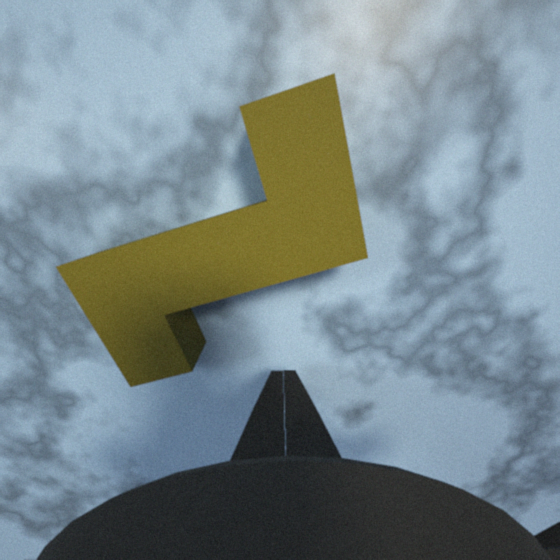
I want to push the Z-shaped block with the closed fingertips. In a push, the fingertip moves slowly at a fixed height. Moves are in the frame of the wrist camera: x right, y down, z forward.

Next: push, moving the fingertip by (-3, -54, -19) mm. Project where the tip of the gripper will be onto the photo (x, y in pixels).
(274, 235)

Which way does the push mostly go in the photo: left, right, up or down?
up

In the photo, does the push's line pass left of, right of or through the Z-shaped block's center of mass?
Right of it

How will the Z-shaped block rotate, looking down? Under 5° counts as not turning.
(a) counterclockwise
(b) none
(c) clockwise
a

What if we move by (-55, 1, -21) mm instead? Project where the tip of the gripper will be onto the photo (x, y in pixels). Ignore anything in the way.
(102, 415)

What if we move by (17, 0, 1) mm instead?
(327, 383)

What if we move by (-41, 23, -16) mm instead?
(155, 476)

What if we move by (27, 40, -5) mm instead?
(358, 502)
